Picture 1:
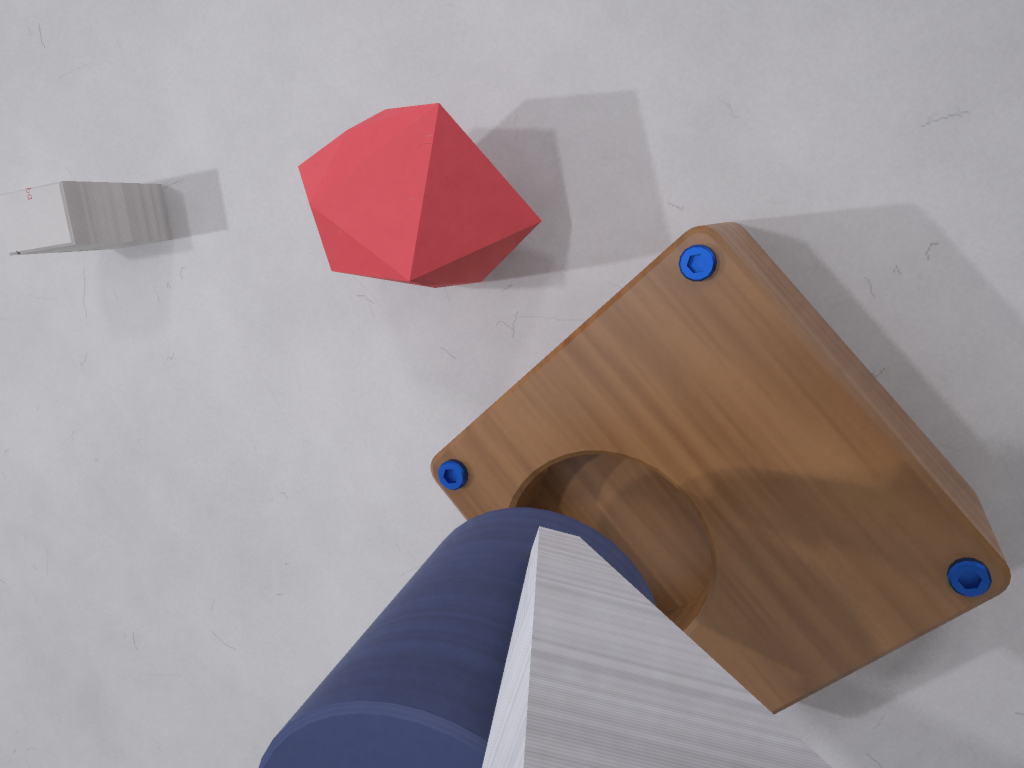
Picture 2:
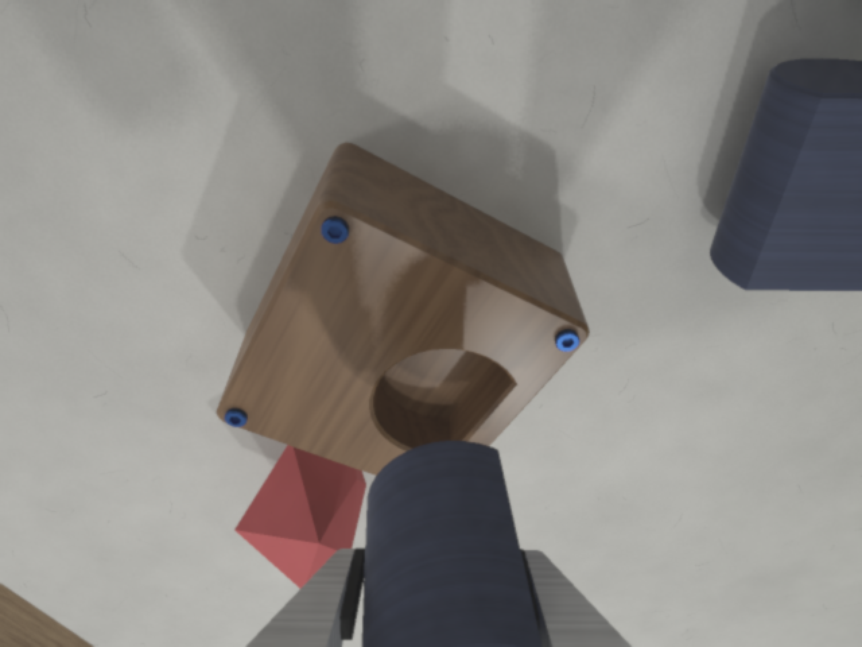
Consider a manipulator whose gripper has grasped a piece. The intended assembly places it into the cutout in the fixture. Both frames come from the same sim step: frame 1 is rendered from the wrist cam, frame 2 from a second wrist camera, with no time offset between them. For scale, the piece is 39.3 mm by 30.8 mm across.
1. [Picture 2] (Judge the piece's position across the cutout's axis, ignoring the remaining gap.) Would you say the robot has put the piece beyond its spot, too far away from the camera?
Yes

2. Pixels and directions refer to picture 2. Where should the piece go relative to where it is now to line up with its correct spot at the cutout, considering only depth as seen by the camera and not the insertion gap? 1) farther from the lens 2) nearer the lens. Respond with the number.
2

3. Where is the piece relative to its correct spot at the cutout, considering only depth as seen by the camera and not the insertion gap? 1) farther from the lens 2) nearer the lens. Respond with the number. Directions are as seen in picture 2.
1

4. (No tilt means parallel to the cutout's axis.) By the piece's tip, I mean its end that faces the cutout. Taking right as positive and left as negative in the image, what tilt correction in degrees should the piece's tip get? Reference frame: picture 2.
3°

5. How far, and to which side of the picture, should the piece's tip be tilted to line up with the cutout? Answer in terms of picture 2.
3° to the right

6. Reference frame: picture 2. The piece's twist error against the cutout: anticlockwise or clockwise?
The twist error is anticlockwise.

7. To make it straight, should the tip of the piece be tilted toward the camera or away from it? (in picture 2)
The tip should be tilted 5° toward the camera.

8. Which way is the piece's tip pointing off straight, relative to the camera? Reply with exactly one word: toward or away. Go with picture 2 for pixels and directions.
away
